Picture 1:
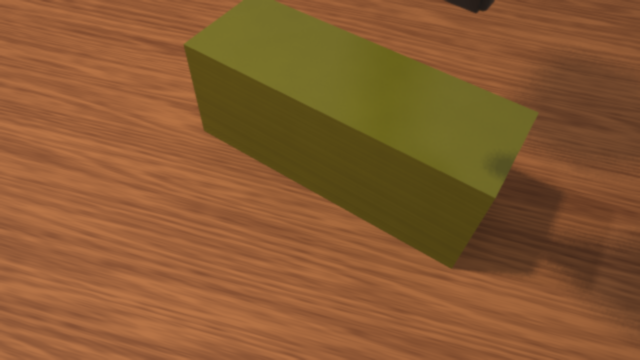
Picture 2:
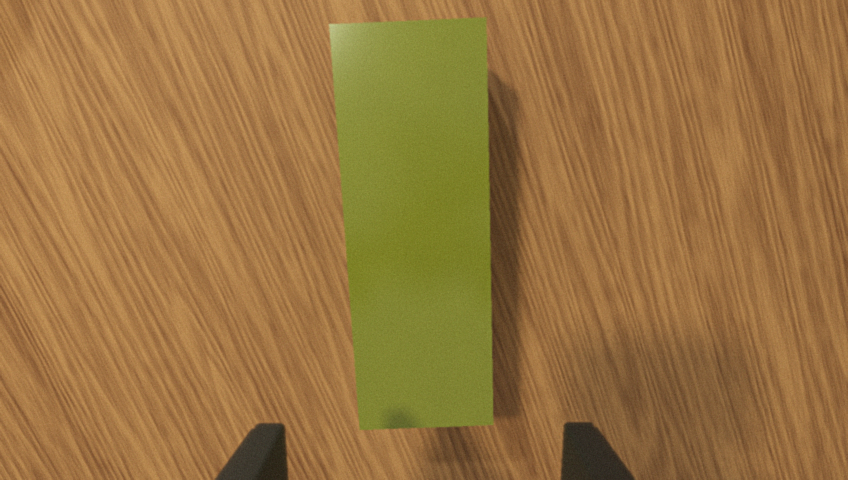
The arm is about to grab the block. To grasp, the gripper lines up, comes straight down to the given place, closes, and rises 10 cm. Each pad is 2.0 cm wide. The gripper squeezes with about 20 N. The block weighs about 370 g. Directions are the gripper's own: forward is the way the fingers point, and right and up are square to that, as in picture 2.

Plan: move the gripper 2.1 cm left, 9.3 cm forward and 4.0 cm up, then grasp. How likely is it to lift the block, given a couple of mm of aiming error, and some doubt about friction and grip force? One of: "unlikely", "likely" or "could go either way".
unlikely
